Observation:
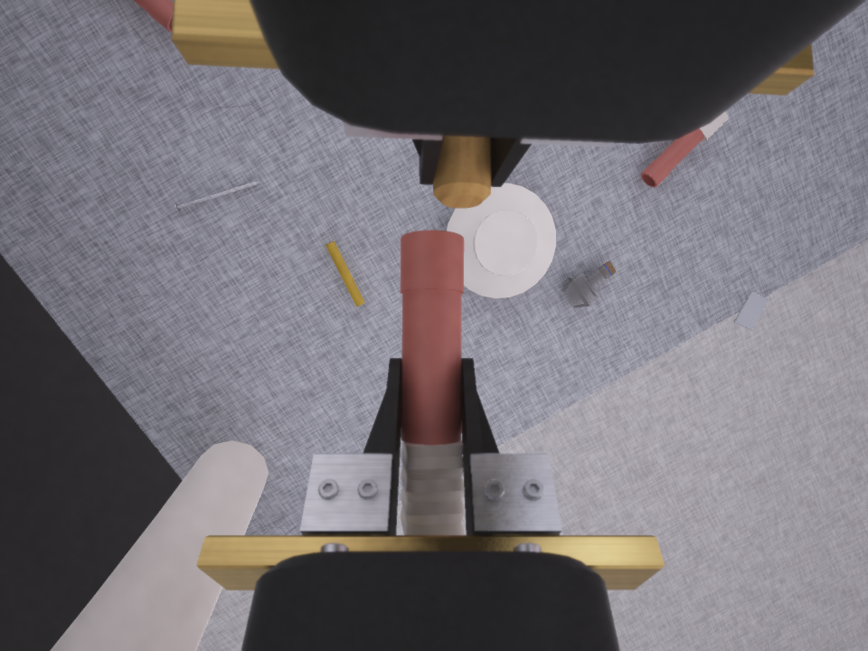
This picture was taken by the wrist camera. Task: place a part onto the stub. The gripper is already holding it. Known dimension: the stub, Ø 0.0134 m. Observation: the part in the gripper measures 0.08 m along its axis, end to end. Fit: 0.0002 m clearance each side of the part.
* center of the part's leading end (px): [432, 238]
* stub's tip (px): [461, 201]
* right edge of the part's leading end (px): [463, 237]
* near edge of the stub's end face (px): [462, 194]
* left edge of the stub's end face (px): [441, 201]
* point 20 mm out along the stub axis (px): [462, 287]
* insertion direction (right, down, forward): [0.00, -1.00, 0.09]
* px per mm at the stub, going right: 4.3
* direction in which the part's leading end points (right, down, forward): [0.01, -1.00, 0.06]
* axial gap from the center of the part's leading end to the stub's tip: 0.0026 m
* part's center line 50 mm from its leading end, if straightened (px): [432, 422]
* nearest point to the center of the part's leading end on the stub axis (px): [462, 212]
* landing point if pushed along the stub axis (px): [432, 228]
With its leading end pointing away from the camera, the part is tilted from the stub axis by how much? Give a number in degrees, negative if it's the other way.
-1
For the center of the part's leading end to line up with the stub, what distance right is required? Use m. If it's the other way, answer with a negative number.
+0.0074
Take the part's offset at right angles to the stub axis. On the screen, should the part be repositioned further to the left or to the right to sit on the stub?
It should be repositioned further to the right.
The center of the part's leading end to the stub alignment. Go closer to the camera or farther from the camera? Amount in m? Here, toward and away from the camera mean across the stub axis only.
closer, 0.0213 m
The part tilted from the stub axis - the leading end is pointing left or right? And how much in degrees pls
0 degrees
